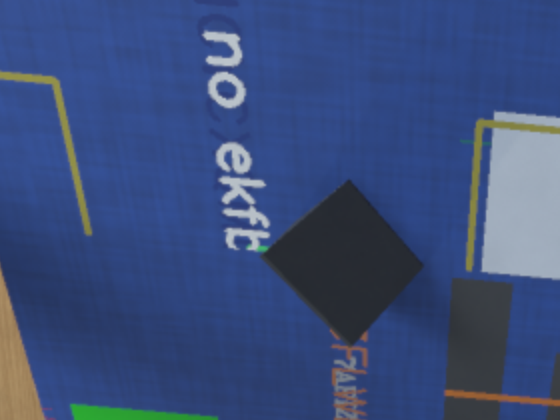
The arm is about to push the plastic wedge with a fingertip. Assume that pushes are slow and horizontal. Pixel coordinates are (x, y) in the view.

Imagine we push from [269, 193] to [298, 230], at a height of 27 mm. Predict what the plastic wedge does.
It slides along with almost no turn.
